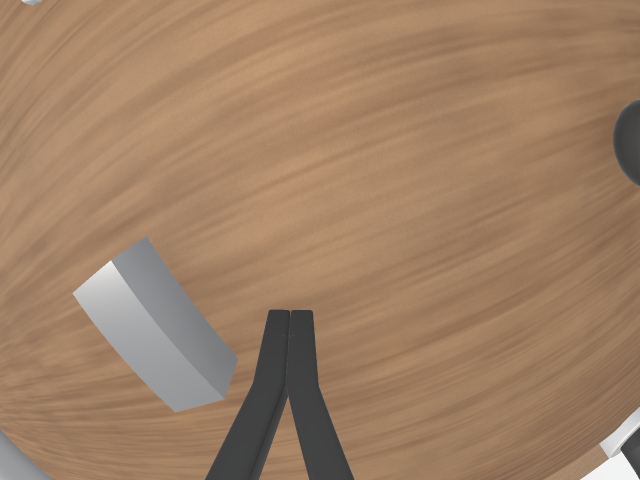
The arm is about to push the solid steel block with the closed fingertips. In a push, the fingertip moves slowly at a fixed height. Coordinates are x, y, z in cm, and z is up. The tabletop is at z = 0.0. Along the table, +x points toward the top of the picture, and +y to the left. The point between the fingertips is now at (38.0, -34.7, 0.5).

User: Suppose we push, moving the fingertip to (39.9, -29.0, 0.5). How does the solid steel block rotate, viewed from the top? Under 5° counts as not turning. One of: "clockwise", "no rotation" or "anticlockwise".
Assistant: anticlockwise
